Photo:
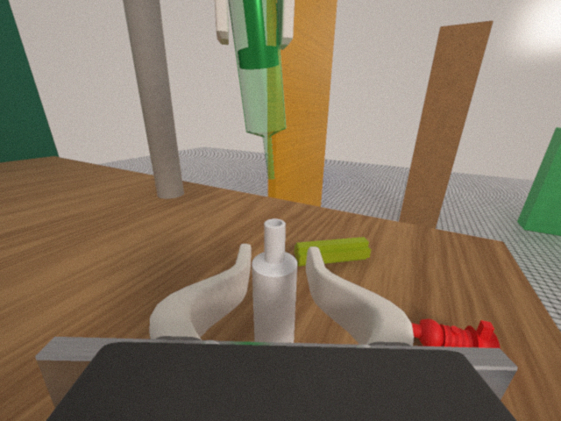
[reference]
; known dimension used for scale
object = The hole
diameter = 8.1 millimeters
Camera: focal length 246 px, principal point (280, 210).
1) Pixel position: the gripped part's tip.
(271, 178)
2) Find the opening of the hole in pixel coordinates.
(274, 222)
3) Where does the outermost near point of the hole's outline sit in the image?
(274, 226)
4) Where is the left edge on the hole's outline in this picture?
(267, 222)
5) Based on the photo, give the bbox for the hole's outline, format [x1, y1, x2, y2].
[267, 219, 282, 226]
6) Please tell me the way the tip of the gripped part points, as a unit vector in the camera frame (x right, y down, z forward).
[0.09, 0.92, 0.39]
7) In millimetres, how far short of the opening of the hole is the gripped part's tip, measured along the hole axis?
22.8 mm
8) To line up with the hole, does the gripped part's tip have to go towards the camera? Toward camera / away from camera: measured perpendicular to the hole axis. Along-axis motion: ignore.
Yes
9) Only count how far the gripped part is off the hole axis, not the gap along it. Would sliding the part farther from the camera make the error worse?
Yes
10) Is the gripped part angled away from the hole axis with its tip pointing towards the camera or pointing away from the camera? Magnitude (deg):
Away, 1°
